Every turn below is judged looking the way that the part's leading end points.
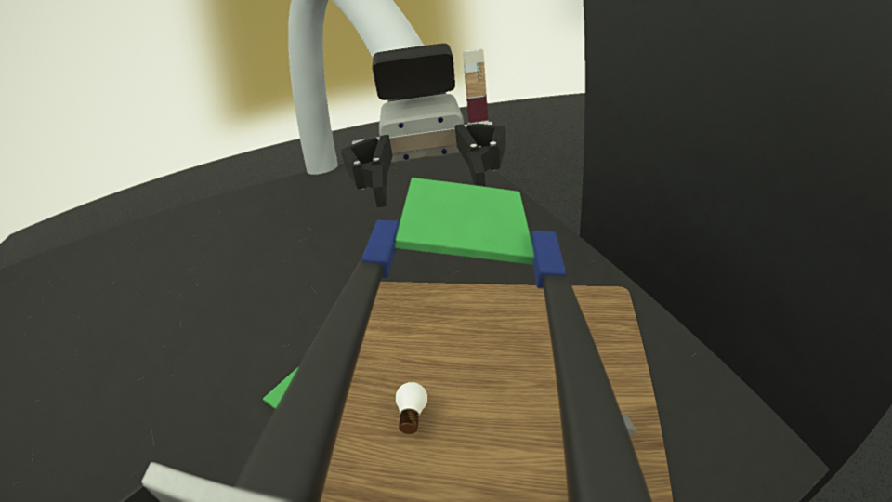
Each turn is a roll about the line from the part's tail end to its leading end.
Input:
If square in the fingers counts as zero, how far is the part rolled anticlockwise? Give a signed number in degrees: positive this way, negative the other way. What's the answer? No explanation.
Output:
-5

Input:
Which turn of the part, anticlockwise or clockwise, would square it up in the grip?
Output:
anticlockwise
